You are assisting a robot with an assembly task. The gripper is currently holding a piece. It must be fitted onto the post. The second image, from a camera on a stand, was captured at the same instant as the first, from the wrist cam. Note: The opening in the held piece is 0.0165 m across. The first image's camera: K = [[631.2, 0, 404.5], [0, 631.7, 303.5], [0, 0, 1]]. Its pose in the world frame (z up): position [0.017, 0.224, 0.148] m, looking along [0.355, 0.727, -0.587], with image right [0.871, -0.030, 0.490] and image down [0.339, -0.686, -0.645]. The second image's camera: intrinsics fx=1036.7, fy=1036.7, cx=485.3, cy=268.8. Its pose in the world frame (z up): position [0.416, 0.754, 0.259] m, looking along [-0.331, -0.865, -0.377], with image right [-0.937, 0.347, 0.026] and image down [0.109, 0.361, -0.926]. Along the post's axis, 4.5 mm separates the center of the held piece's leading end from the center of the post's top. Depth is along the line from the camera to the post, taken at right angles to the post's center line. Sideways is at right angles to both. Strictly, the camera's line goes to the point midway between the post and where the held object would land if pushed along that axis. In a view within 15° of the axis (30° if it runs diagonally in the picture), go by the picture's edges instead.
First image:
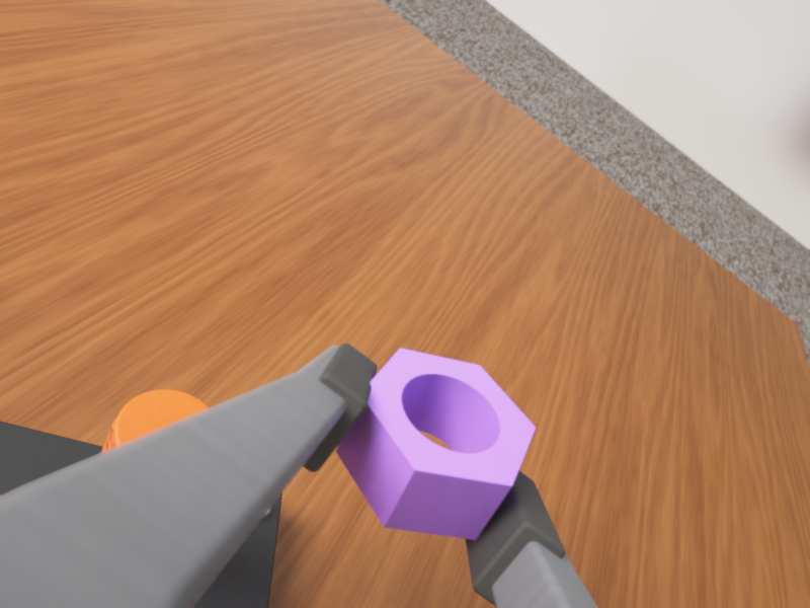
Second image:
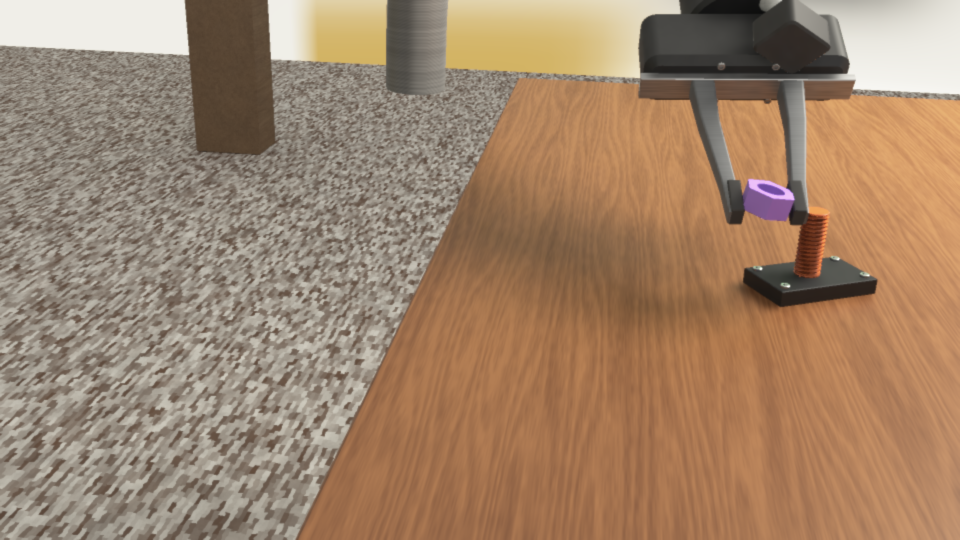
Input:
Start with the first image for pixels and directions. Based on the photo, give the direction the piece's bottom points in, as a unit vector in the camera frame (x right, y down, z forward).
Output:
[-0.33, 0.78, 0.54]

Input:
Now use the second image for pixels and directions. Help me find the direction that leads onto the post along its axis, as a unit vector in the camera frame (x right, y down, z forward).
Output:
[-0.03, 0.93, 0.38]

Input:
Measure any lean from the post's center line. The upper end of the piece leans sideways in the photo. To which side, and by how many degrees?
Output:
Right, 12°

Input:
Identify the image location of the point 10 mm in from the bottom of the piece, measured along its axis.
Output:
[768, 195]

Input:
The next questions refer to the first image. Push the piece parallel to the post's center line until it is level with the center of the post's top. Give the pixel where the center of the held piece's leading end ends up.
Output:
[407, 480]

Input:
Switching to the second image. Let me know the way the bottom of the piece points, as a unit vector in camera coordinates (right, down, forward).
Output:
[-0.22, 0.88, 0.43]

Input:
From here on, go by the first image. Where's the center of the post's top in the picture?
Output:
[171, 431]

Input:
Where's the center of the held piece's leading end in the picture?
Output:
[420, 467]

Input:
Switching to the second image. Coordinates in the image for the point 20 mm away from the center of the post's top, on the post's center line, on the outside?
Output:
[821, 178]

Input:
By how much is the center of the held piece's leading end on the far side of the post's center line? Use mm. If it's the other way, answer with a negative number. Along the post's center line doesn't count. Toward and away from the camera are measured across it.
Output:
-26.6

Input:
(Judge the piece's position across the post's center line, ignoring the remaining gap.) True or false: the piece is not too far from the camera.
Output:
True

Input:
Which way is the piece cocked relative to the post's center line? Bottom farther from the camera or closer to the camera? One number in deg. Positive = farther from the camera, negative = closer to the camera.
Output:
0

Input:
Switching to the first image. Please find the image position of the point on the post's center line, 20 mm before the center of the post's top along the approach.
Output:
[214, 349]

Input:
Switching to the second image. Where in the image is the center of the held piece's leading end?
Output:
[763, 210]

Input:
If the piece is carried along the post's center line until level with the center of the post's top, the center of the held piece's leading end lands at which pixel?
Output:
[762, 218]

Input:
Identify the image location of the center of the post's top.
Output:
[816, 210]
